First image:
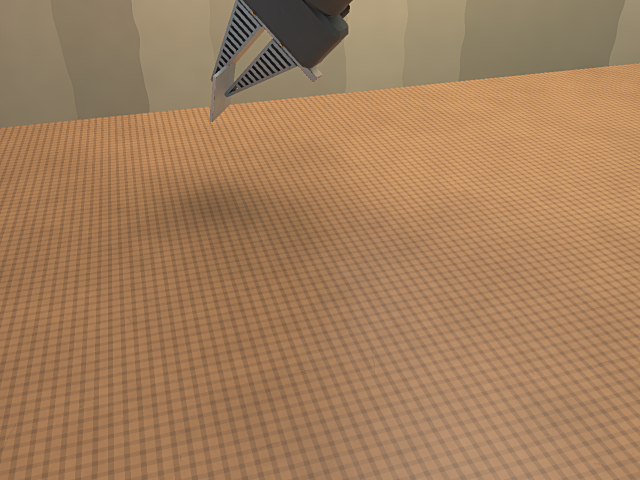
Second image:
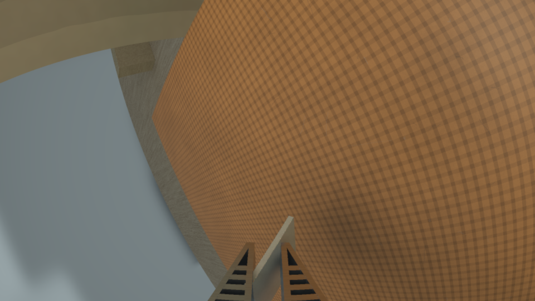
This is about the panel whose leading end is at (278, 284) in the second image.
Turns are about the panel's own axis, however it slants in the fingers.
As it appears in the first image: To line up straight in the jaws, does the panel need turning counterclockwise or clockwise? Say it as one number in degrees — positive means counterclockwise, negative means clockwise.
-28.6
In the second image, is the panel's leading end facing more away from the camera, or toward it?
Away
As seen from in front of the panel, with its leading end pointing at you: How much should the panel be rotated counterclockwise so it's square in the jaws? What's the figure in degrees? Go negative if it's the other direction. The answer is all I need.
-28.6
